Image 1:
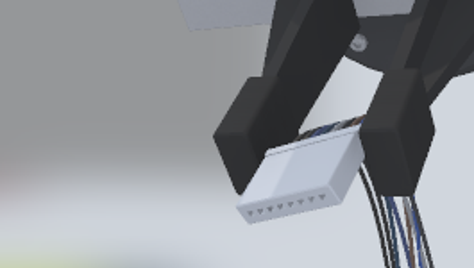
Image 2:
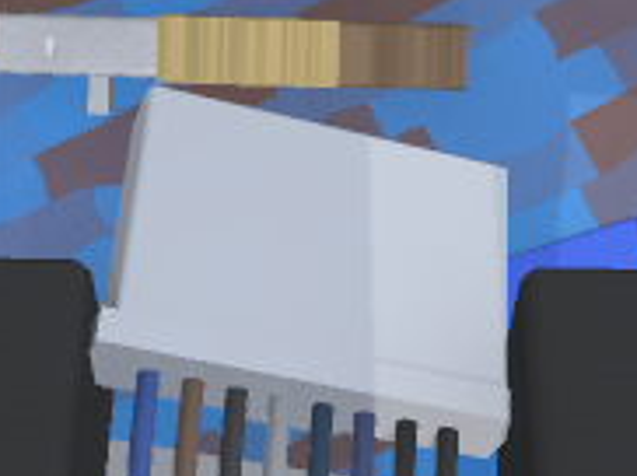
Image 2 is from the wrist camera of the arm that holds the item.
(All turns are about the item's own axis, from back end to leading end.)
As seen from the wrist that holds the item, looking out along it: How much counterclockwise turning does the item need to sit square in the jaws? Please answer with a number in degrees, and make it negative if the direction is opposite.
17

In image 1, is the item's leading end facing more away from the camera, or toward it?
toward

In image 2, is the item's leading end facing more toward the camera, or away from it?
away

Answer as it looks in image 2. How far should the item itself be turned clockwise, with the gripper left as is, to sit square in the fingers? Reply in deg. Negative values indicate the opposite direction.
-17

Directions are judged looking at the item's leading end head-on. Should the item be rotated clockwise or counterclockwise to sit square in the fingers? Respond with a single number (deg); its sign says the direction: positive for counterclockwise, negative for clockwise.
-17
